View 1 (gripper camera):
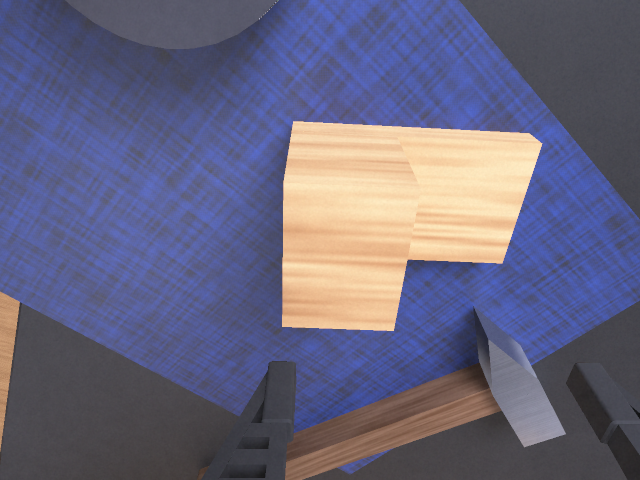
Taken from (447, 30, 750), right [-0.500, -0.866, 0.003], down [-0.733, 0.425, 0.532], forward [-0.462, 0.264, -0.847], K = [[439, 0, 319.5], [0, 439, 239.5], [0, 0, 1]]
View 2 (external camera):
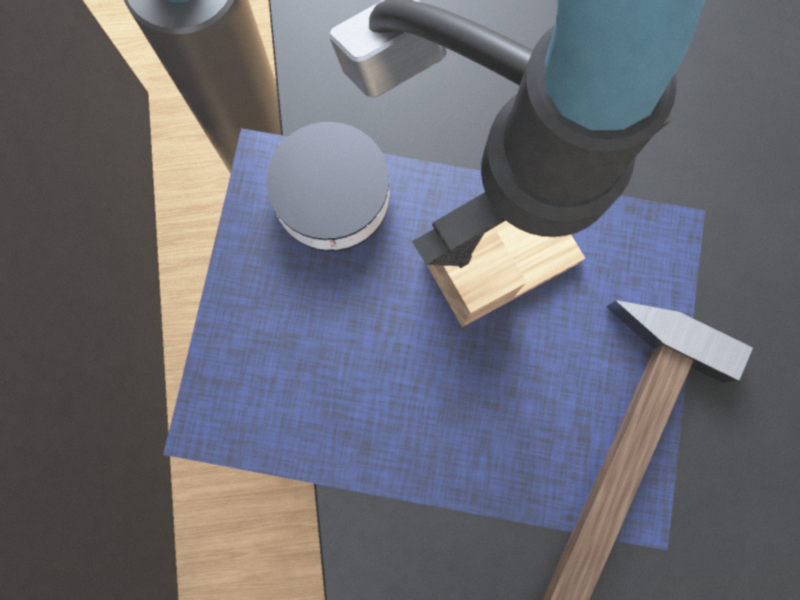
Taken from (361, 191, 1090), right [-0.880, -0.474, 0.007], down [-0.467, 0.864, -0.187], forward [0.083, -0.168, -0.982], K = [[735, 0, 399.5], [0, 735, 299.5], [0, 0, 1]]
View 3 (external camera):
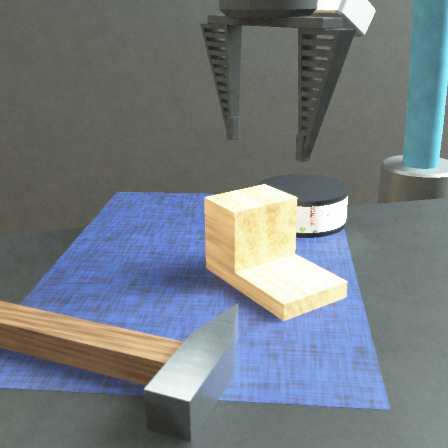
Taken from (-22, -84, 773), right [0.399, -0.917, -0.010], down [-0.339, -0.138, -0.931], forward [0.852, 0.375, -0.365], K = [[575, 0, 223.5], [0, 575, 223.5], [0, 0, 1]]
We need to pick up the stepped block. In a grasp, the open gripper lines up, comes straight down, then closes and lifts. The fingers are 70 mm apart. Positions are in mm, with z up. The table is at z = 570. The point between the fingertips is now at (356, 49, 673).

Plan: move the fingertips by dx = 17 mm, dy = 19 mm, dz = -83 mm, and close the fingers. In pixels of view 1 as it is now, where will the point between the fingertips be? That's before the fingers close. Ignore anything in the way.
(329, 203)

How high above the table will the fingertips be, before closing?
20 mm

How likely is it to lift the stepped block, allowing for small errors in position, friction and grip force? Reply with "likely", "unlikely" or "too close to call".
likely

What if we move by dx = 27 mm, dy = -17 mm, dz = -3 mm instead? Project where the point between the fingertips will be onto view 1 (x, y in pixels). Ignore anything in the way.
(454, 263)

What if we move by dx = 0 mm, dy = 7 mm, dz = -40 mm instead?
(387, 285)

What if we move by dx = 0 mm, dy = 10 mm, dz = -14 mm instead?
(390, 346)
